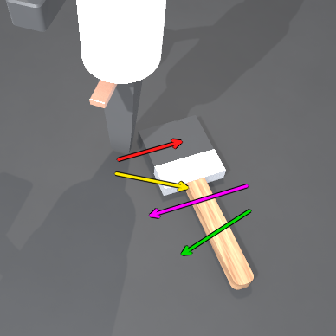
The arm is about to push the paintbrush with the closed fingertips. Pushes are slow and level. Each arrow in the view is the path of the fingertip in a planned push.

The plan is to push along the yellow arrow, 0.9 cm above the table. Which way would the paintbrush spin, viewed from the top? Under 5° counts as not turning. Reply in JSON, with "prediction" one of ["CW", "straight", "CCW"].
{"prediction": "CCW"}
